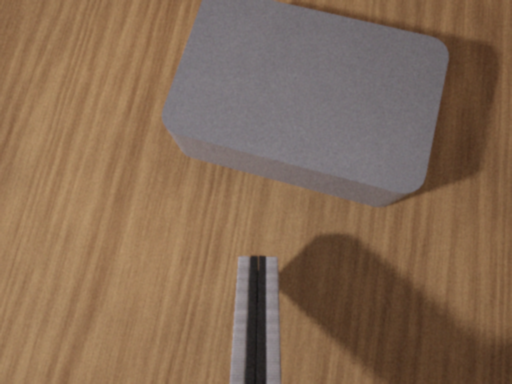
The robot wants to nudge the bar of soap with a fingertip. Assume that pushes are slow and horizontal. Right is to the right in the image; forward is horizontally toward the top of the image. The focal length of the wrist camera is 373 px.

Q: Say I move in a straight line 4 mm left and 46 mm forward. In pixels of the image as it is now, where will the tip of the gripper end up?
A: (247, 131)

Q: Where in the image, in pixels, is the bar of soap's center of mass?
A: (302, 101)

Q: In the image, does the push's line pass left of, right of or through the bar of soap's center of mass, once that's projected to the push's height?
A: Left of it

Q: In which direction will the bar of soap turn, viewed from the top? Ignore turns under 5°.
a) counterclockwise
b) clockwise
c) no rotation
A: b
